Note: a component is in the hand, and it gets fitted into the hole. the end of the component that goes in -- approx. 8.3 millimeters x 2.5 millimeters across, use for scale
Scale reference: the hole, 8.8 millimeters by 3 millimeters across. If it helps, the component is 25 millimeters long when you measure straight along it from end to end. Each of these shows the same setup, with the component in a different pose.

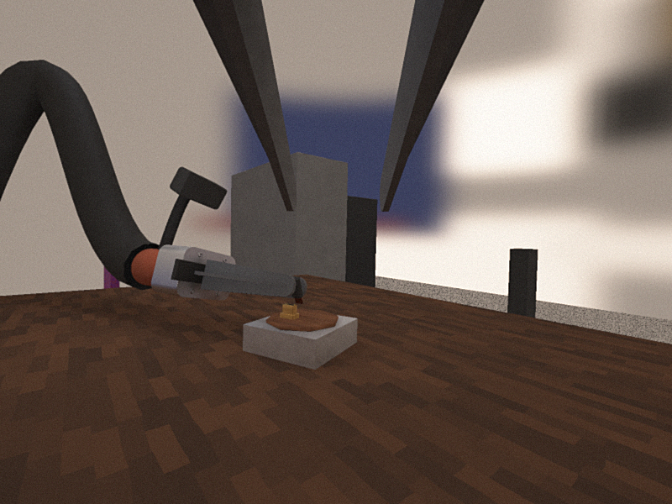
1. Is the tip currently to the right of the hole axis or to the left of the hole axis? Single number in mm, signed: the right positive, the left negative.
+8.7

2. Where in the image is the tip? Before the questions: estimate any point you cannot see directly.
(299, 303)

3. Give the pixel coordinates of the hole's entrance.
(289, 304)

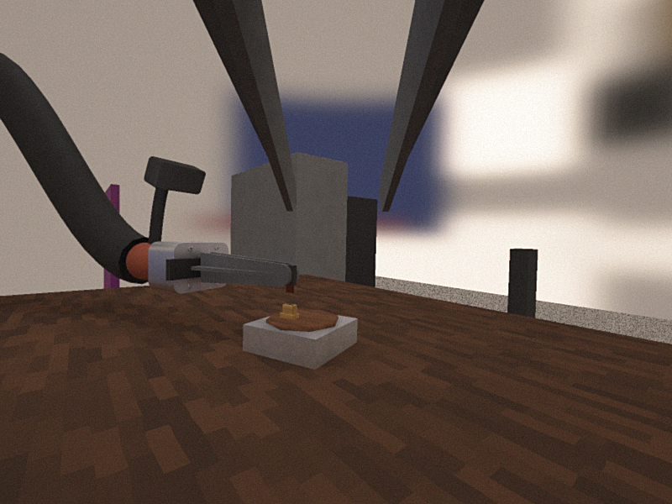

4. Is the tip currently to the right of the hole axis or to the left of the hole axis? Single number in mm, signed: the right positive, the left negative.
0.0

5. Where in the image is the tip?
(290, 292)

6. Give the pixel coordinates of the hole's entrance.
(289, 304)

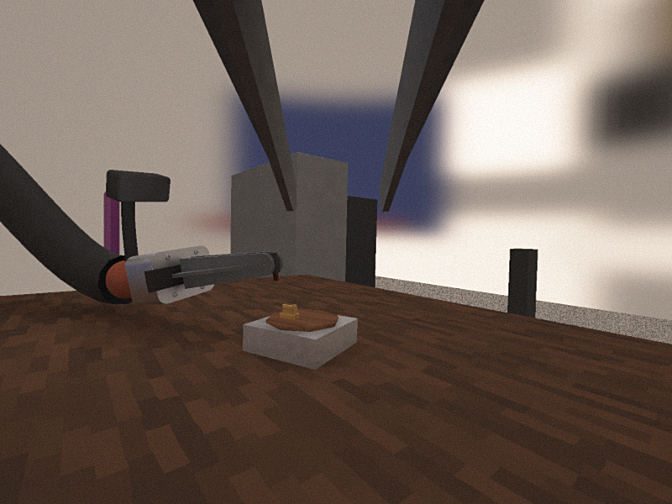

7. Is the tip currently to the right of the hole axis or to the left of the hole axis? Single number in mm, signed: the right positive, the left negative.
-12.0

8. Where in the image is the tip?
(276, 280)

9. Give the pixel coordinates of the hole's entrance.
(289, 304)

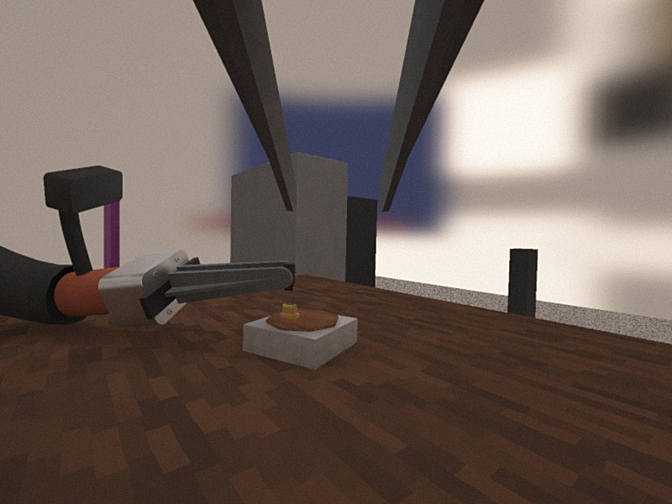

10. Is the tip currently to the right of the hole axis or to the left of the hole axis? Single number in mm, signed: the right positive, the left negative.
-1.1

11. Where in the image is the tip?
(288, 290)

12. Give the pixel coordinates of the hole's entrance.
(289, 304)

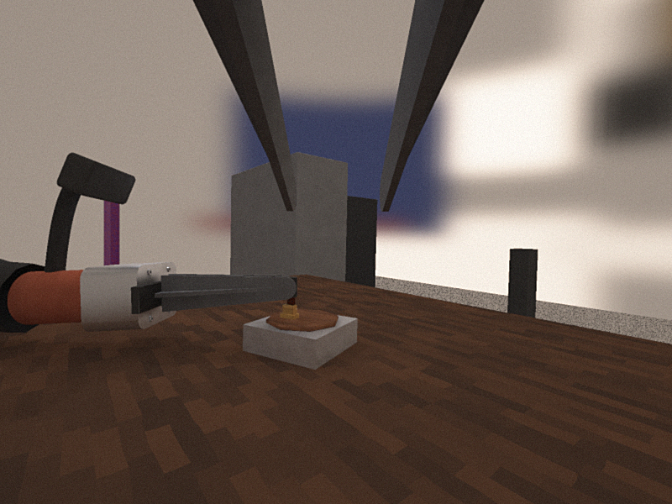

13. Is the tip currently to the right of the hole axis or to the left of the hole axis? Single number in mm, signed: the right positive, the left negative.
+1.4

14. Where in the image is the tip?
(291, 304)

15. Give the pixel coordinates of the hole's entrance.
(289, 304)

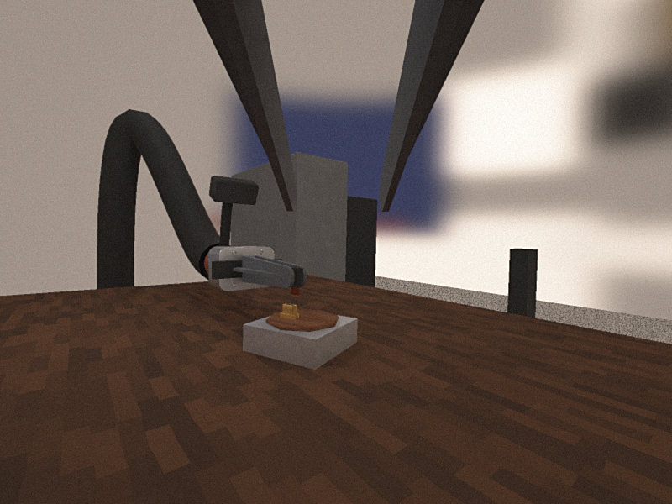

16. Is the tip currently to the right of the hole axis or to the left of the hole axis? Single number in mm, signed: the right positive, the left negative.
+4.5

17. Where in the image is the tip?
(294, 294)

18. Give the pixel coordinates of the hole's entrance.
(289, 304)

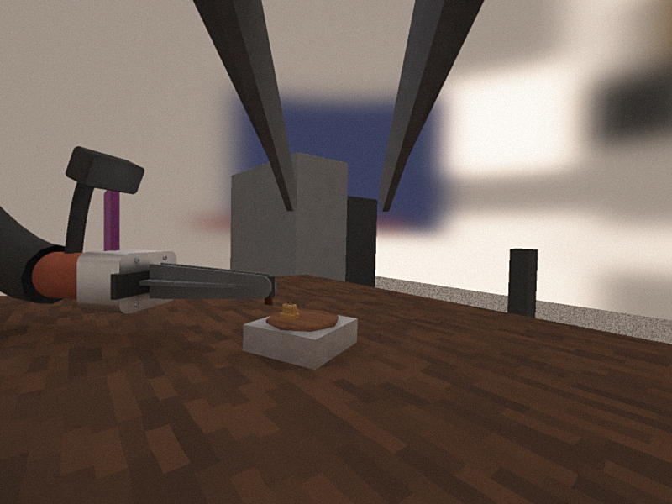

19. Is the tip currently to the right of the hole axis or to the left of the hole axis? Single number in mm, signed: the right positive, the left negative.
-18.4

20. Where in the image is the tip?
(268, 304)

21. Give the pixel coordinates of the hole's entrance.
(289, 304)

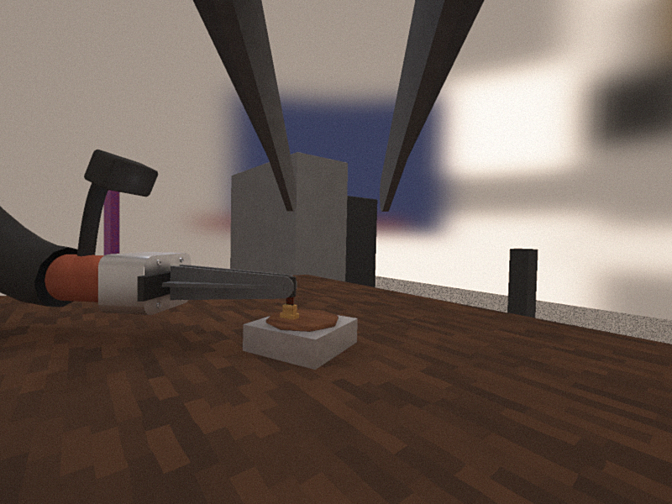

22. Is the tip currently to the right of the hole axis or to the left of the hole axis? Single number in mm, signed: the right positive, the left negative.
0.0

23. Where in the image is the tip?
(289, 304)

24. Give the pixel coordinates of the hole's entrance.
(289, 304)
